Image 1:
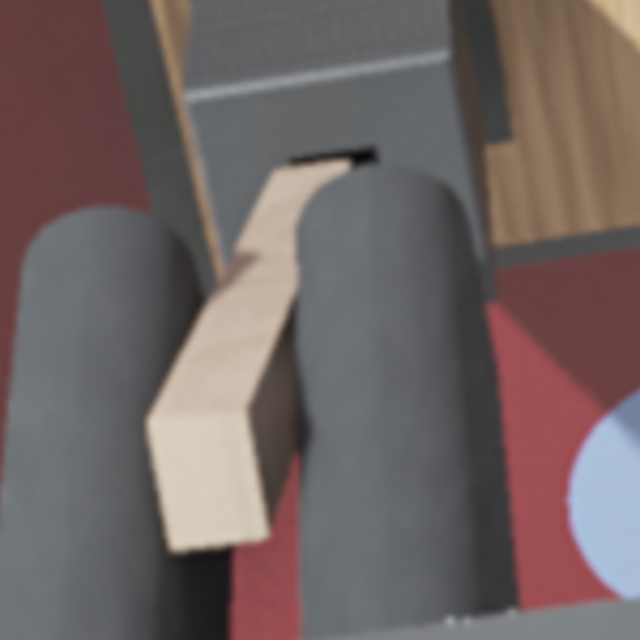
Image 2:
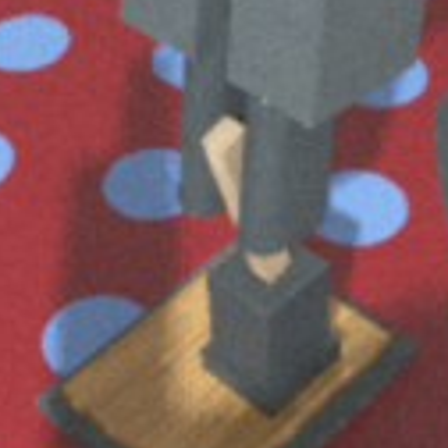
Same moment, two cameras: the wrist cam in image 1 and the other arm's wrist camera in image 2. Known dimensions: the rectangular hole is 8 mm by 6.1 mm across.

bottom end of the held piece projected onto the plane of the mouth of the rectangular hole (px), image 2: [272, 270]
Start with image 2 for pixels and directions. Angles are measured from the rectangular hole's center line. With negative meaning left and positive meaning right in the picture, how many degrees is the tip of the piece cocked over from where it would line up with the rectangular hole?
9°
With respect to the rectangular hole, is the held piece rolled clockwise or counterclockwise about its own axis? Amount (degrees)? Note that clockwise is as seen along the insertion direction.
0°
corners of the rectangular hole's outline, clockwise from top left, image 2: [244, 270], [268, 250], [289, 263], [265, 283]
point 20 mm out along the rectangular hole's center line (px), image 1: [341, 362]
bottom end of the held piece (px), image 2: [271, 266]
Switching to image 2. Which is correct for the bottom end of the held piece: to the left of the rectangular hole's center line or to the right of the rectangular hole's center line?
right
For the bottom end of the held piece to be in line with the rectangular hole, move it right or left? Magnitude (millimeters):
1.1 mm left
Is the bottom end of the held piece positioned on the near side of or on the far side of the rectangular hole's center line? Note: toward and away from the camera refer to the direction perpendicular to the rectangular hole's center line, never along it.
near side
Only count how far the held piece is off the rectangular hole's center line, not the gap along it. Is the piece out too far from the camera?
No
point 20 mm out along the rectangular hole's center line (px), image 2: [264, 203]
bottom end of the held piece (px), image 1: [320, 214]
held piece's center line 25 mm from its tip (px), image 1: [275, 321]
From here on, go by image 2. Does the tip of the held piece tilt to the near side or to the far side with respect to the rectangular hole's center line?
far side
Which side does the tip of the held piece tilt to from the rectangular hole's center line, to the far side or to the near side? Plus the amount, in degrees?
14° to the far side
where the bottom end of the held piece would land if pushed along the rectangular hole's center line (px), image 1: [320, 205]
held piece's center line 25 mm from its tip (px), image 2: [251, 209]
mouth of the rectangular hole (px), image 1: [342, 203]
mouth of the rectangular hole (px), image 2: [267, 267]
